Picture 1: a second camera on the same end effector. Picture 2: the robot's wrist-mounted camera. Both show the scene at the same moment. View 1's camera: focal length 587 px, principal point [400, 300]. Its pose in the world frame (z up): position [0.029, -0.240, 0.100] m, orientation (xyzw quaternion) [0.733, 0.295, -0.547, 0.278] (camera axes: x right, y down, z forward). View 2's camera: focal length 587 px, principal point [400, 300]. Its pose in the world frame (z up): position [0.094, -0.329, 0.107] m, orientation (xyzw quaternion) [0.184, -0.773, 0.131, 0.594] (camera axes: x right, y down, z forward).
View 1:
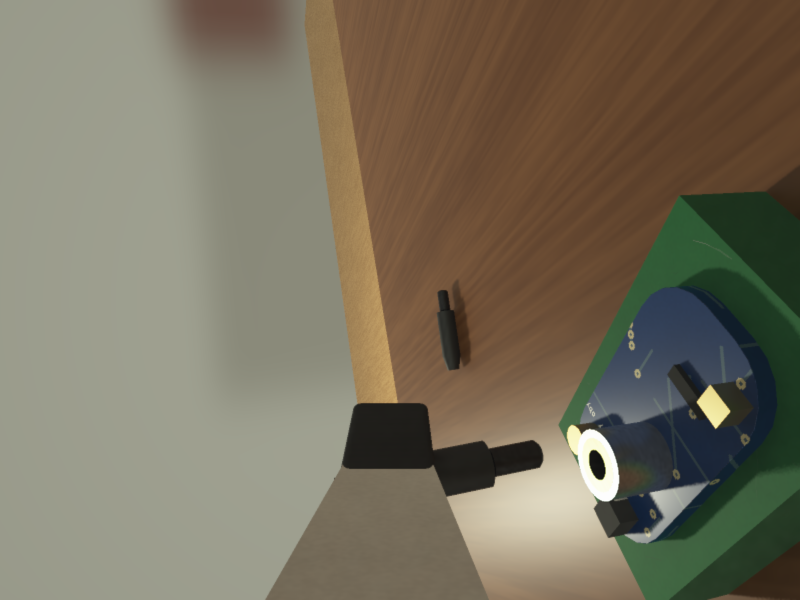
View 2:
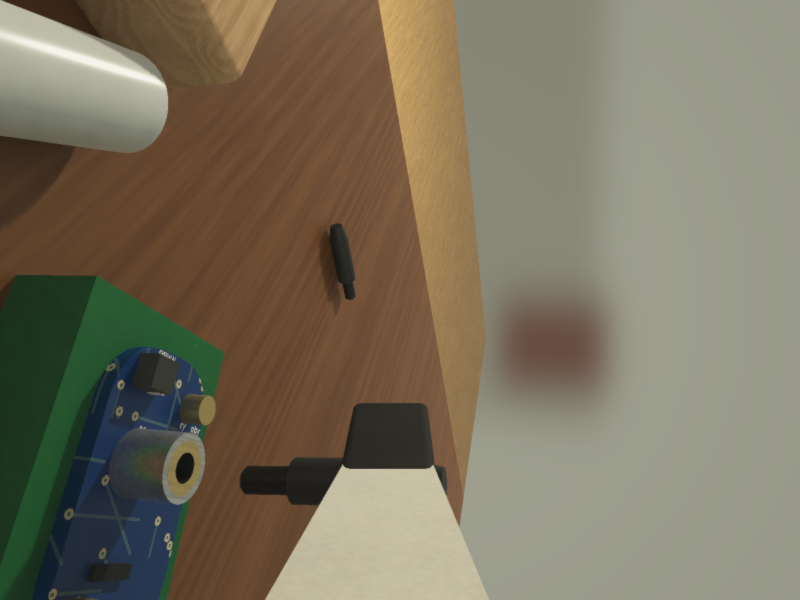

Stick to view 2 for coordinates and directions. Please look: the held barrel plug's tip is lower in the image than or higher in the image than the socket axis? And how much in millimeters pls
lower, 1.1 mm
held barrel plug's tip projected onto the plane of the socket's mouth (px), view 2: [195, 474]
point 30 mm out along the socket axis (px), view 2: [325, 482]
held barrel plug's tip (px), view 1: [539, 453]
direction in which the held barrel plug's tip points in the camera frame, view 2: [-0.97, 0.05, 0.23]
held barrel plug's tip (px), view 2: [244, 479]
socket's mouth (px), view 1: [597, 464]
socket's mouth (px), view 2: [184, 468]
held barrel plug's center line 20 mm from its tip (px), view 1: [442, 472]
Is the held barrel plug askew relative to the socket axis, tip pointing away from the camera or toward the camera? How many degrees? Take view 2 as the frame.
0 degrees
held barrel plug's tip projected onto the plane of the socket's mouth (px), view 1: [589, 444]
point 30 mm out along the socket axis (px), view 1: [454, 489]
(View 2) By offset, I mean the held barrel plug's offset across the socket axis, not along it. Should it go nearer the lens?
Yes
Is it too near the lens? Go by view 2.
No
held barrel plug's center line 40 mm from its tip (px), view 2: [442, 483]
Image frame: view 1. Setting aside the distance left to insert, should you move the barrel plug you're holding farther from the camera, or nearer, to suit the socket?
Nearer
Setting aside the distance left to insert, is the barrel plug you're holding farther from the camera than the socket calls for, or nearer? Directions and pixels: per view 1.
Farther
